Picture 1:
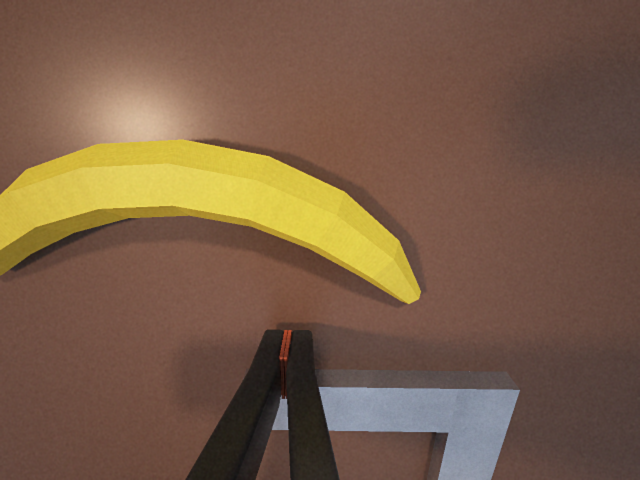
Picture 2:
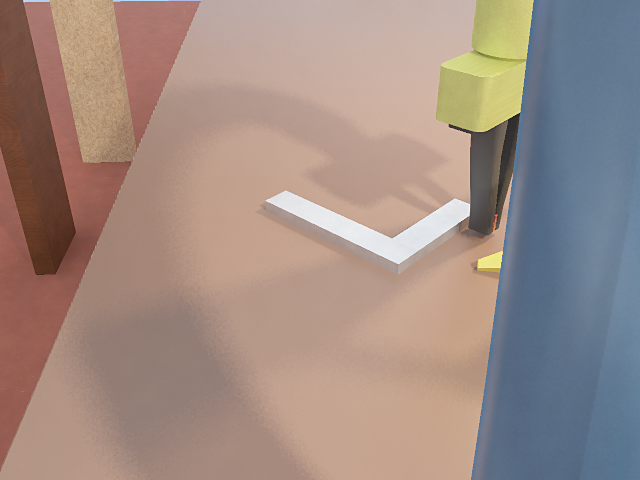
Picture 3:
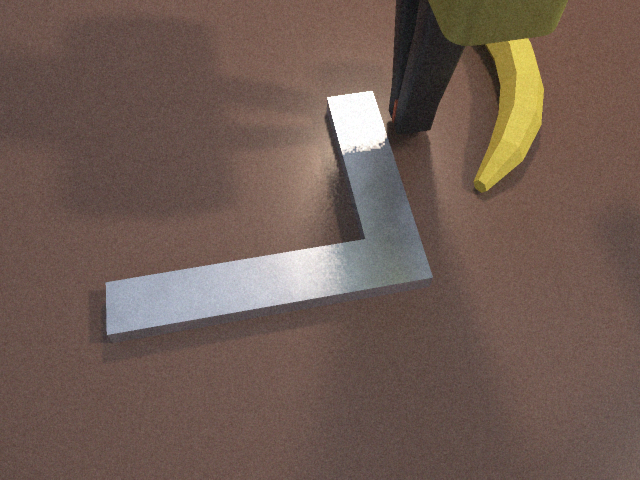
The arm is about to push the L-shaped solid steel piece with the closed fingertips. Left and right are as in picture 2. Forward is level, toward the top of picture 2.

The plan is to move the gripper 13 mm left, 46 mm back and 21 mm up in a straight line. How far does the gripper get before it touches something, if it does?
All the way
